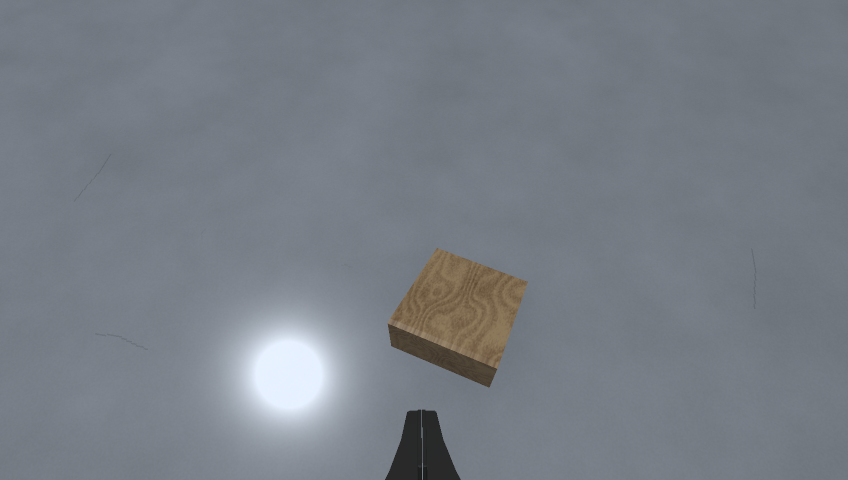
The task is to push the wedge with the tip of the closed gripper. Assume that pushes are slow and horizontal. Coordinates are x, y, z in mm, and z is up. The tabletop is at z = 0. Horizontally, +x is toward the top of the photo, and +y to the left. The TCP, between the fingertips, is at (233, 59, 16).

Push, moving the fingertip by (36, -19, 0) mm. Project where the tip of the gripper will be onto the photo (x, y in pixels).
(474, 311)

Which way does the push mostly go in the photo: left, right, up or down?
up

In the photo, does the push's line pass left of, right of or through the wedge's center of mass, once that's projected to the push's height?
Right of it

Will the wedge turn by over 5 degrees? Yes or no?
Yes

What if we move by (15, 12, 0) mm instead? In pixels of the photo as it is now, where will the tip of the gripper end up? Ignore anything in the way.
(387, 370)
